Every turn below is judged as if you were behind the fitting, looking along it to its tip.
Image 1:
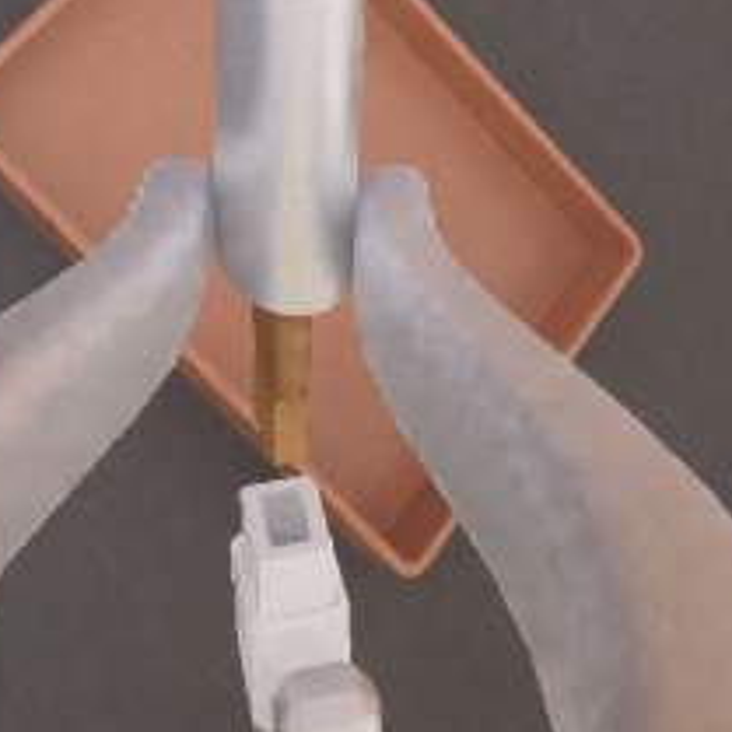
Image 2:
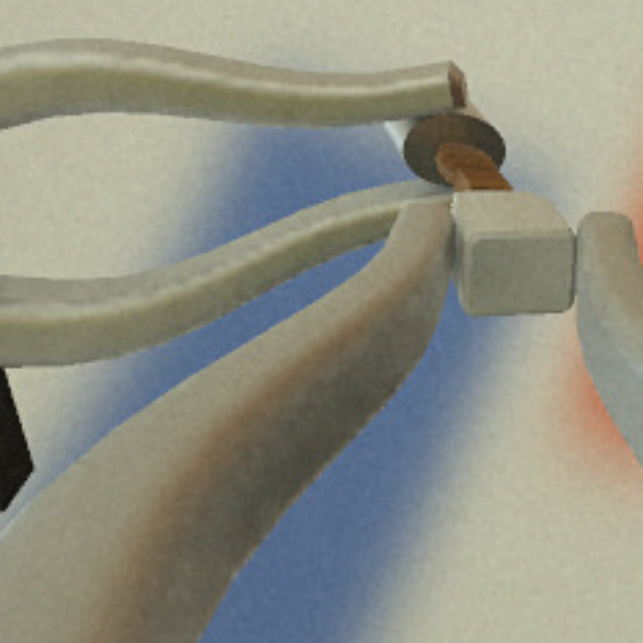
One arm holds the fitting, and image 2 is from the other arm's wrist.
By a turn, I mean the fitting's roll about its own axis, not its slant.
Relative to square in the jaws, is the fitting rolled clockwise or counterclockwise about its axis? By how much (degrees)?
counterclockwise, 21°

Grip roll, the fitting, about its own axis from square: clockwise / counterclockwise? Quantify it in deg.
counterclockwise, 21°
